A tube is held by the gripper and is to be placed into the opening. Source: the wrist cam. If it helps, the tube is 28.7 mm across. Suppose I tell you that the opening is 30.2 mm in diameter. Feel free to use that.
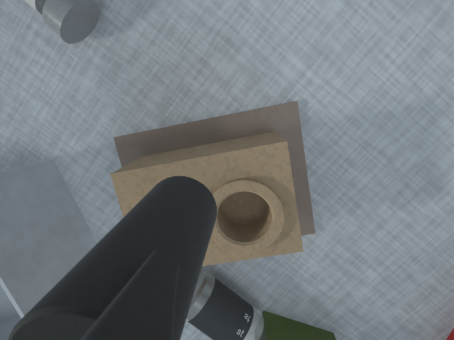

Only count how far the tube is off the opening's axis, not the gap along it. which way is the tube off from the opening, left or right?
left

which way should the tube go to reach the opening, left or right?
right

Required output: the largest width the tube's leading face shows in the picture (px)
71 px

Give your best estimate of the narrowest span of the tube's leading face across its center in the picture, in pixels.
63 px

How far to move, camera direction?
14 mm away from the camera.

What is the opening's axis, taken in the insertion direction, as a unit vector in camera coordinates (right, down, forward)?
[0.05, -0.24, 0.97]

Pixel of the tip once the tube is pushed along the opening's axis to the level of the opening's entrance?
(196,183)

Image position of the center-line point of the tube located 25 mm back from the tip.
(162,242)

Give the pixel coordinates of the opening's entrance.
(244,218)

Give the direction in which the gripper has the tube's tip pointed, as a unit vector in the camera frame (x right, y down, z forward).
[0.10, -0.29, 0.95]

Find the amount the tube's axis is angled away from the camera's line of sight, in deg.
29°

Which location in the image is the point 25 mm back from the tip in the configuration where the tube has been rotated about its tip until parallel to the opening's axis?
(165,238)

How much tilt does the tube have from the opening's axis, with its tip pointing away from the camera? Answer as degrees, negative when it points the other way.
-4

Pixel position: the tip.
(182,209)

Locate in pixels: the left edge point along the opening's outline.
(217,212)

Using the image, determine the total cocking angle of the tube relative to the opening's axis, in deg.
4°
